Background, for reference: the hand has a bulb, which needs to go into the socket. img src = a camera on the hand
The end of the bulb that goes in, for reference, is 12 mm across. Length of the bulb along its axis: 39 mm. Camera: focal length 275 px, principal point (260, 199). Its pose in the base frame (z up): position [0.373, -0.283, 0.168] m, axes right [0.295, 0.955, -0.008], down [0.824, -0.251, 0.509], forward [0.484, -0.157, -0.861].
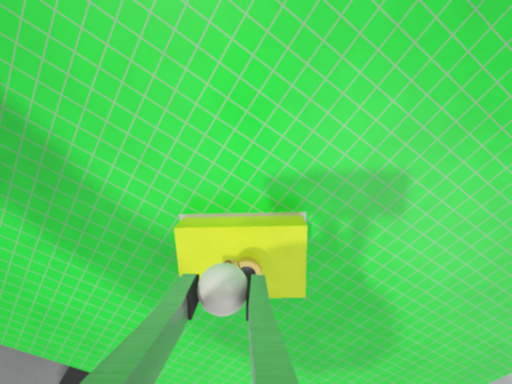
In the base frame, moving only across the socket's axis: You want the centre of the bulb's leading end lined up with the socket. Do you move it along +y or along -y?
+y
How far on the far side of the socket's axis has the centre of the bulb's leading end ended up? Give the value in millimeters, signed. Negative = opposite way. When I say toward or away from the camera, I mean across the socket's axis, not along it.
-12.9
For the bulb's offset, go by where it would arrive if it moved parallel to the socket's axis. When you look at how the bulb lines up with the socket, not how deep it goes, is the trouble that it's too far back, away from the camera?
No
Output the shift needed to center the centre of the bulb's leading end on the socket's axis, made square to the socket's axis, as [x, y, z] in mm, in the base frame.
[15.7, 3.6, 3.9]
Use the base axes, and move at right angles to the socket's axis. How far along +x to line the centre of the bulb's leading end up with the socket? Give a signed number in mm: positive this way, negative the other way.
15.7
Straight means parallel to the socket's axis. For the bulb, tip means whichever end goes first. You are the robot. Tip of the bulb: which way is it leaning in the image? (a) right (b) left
a
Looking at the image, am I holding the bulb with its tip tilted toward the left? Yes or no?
No
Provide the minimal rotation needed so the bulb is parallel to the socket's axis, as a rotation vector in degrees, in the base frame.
[1, 8, 0]
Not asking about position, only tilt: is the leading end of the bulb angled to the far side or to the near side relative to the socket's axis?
Far side
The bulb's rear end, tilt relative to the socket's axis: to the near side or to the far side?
Near side
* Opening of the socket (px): (246, 274)
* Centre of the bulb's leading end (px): (230, 268)
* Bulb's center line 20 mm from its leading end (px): (225, 282)
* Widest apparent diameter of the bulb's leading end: 19 px
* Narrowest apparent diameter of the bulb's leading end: 18 px
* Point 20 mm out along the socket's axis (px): (244, 292)
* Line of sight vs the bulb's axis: 23 degrees
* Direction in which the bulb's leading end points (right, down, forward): [0.04, -0.13, 0.99]
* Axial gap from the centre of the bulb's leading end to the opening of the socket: 17.3 mm
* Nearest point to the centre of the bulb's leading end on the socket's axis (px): (244, 289)
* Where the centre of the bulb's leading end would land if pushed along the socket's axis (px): (234, 254)
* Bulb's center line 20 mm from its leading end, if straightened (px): (226, 287)
